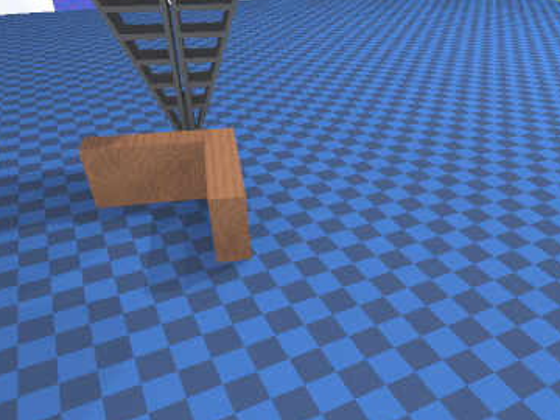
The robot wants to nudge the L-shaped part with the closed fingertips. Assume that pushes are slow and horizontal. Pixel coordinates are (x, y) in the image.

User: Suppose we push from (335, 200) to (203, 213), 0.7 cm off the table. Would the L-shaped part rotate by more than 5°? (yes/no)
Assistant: yes

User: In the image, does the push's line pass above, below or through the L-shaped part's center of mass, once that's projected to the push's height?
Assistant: Below it

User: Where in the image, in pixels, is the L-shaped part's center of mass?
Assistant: (190, 179)
